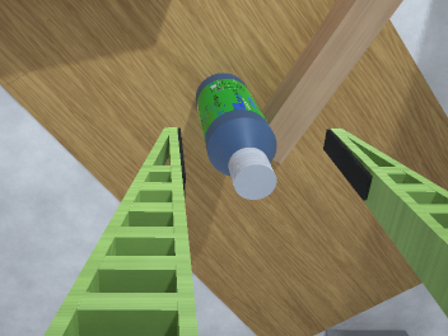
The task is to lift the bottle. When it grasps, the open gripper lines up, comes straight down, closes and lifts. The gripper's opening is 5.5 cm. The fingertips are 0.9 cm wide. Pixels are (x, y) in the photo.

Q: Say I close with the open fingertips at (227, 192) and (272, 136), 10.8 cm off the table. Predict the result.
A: It's held firmly, and lifts cleanly.
